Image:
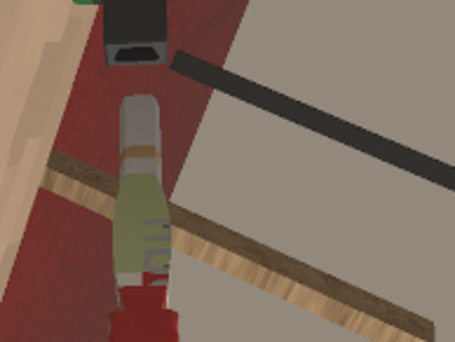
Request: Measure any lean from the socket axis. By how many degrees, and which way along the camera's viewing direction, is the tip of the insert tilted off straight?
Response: 16.7° away from the camera
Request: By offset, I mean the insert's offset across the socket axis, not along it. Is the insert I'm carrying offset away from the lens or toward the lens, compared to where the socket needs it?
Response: It's offset away from the lens.
